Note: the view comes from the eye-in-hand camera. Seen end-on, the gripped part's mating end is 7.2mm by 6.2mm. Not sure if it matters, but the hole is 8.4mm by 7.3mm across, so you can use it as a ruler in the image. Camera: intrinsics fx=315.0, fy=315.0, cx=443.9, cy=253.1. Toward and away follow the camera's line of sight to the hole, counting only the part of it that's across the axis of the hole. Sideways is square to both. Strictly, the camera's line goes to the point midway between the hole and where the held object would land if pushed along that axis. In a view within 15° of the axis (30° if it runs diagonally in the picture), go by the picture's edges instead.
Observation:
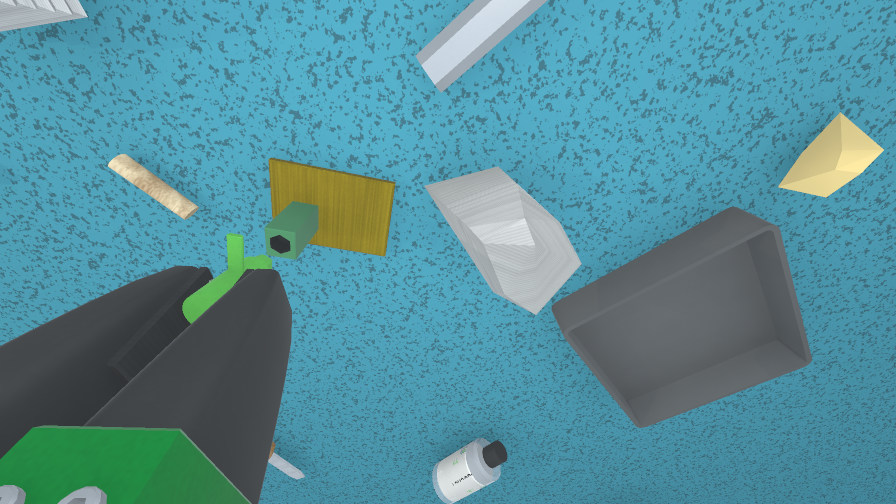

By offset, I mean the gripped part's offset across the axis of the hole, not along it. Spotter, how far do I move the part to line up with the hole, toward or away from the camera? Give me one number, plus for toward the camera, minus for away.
-8 mm
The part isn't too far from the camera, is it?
No, it isn't.
